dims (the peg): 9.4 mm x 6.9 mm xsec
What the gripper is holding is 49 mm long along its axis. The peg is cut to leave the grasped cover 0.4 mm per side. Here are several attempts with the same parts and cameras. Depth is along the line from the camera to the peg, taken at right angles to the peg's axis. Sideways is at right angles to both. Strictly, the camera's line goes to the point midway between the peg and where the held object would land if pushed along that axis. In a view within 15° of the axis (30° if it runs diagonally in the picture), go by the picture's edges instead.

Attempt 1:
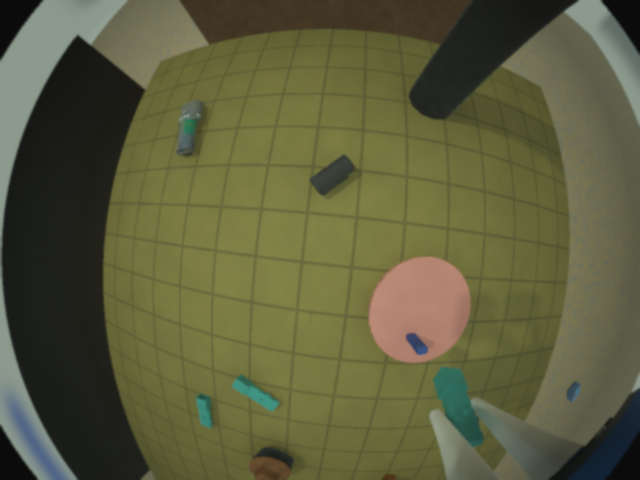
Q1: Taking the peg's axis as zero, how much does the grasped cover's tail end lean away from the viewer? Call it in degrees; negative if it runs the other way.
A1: 7
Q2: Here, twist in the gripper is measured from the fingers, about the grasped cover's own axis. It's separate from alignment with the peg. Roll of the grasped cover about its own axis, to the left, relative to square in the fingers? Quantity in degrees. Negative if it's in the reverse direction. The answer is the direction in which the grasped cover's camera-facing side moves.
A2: -15
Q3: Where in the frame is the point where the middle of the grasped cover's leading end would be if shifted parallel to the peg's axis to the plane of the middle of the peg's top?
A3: [423, 347]

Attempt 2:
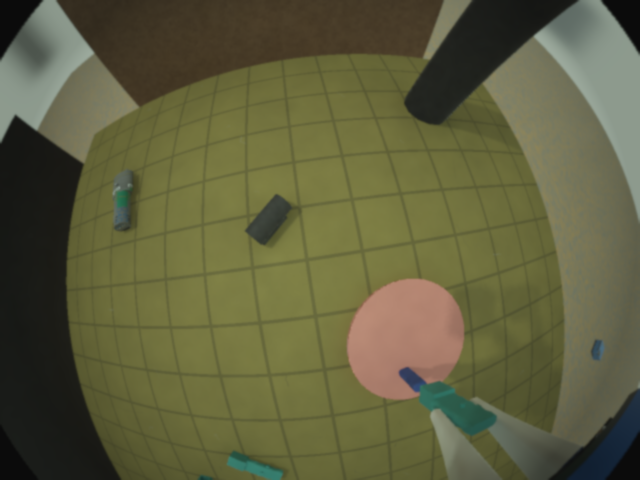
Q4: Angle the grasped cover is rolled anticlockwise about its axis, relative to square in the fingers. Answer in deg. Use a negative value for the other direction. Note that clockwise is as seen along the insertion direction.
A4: 0
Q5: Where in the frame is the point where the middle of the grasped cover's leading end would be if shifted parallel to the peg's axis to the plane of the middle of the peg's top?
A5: [421, 383]

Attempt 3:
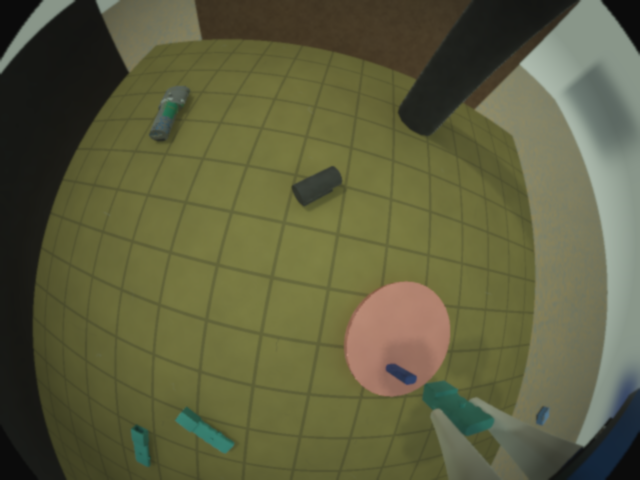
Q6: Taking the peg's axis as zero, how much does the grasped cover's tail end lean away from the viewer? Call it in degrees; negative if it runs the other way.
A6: -9
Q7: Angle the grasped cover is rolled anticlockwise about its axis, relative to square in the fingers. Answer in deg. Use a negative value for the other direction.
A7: -4
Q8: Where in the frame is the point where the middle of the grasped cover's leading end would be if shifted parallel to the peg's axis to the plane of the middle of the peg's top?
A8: [413, 378]

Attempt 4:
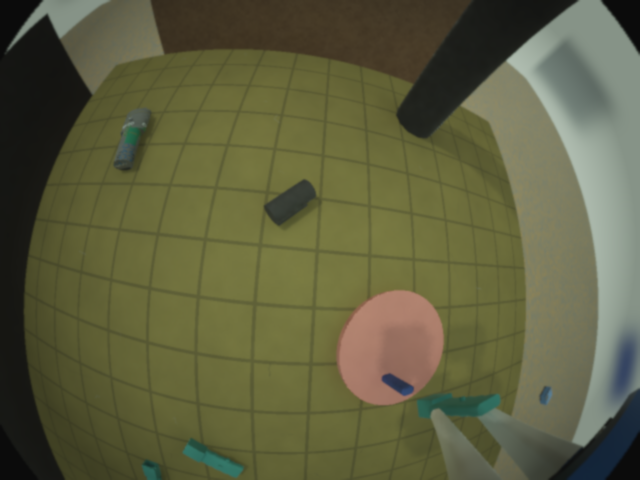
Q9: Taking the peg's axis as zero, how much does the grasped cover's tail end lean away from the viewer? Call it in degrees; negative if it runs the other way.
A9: -15
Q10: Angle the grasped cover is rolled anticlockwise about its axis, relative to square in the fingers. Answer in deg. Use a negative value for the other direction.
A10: 4
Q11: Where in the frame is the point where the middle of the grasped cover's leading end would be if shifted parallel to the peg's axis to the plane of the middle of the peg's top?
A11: [406, 392]

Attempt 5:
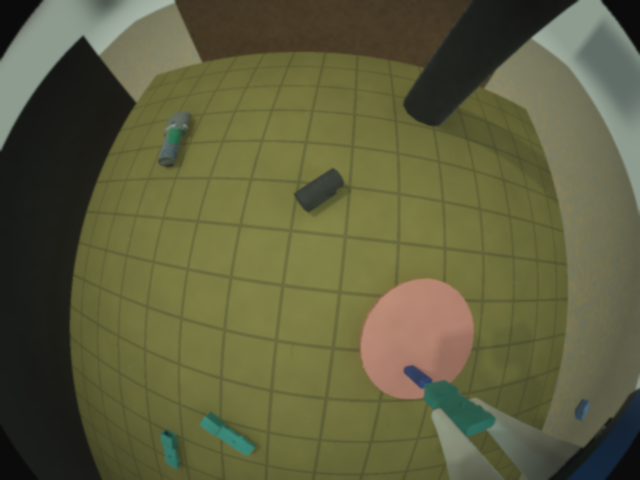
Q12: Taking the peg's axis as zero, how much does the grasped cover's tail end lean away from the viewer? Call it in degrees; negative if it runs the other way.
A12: 0
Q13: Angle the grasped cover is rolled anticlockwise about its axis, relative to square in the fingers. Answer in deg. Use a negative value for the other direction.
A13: 0
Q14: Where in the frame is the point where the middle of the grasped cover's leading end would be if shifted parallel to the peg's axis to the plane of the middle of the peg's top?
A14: [426, 383]

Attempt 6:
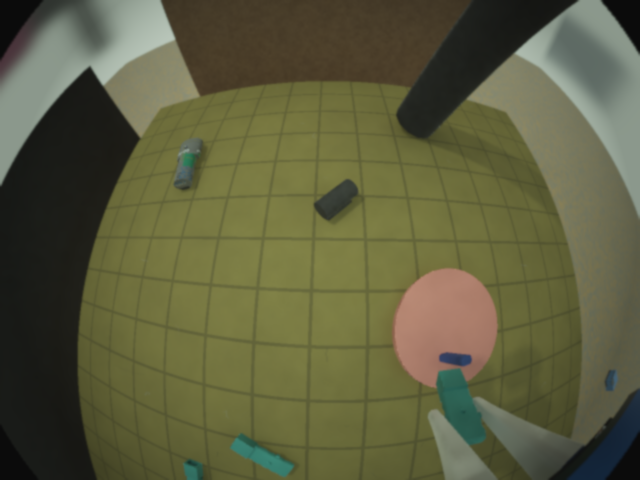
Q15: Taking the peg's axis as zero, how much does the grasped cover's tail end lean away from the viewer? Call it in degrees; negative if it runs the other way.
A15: -1
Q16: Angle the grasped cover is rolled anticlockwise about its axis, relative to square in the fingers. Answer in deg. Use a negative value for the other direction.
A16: 3
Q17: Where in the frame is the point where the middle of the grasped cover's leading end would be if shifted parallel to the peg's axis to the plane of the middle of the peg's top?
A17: [441, 374]

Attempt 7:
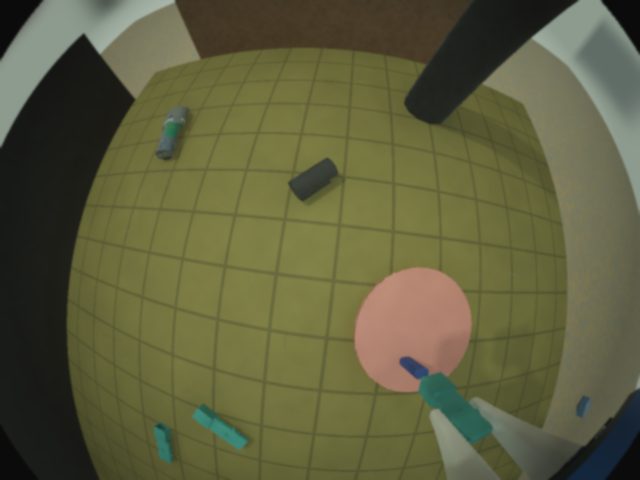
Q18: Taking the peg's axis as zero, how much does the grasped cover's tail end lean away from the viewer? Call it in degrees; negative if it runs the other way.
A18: 17
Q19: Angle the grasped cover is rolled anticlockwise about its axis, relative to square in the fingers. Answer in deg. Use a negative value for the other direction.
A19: -1
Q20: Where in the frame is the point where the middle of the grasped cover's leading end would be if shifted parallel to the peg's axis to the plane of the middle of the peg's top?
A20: [422, 376]

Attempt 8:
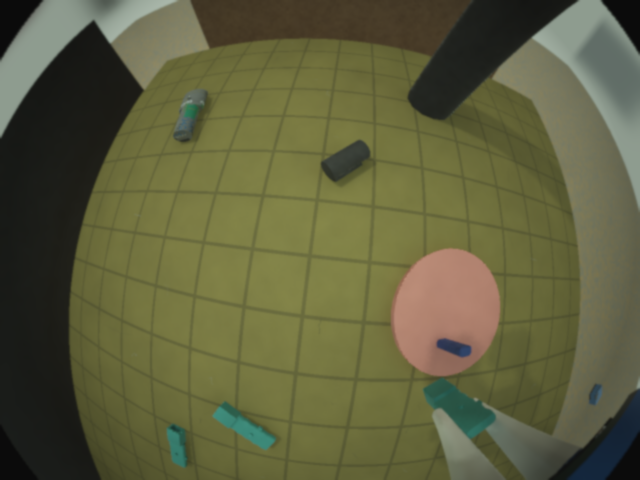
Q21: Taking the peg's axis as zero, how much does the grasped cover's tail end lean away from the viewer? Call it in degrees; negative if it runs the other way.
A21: 0
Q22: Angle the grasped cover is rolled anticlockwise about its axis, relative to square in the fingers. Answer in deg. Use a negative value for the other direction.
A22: 21
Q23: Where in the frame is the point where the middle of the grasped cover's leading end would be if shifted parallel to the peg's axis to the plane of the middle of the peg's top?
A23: [434, 390]
